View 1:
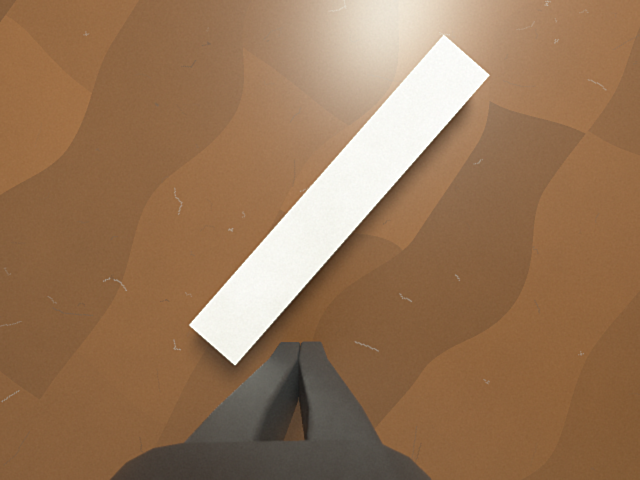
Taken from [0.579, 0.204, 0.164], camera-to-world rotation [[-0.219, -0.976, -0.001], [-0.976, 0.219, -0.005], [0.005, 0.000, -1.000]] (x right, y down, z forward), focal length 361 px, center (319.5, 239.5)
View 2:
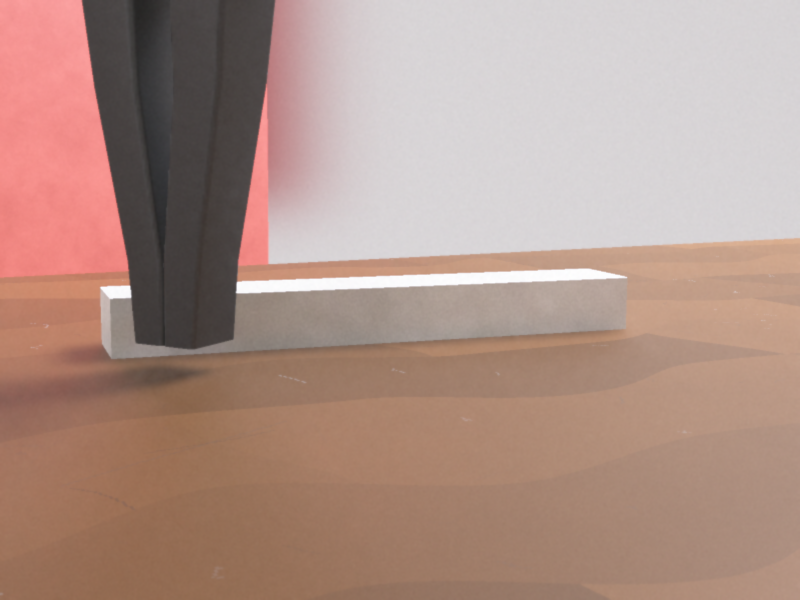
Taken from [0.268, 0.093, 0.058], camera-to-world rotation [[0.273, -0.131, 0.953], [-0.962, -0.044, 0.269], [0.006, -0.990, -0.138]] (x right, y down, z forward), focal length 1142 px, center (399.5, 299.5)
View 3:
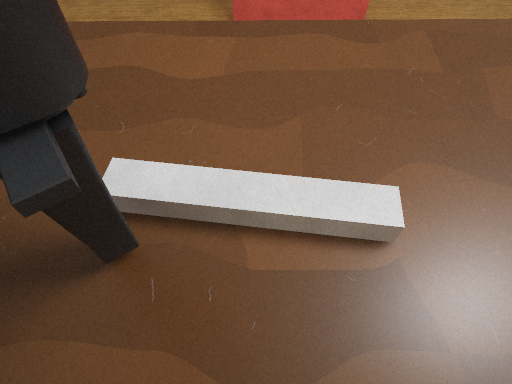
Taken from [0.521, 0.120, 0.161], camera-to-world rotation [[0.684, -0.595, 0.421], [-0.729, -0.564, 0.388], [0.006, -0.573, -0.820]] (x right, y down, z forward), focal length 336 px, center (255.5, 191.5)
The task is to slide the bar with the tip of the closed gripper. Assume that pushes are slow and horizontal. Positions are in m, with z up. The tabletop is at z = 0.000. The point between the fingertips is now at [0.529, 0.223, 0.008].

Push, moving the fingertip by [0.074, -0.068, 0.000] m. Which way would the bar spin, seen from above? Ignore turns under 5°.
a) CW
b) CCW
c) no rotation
c

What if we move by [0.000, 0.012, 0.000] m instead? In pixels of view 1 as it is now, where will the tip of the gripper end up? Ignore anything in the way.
[274, 368]
